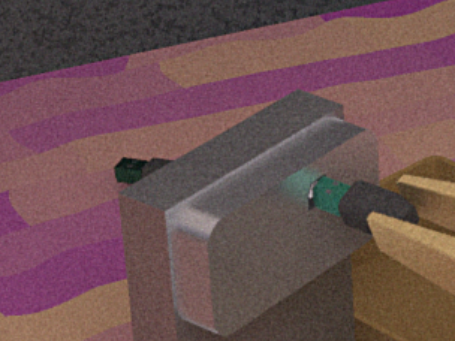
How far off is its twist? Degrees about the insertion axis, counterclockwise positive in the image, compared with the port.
+21
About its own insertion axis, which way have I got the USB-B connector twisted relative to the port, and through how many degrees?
Counterclockwise, through 21 degrees.
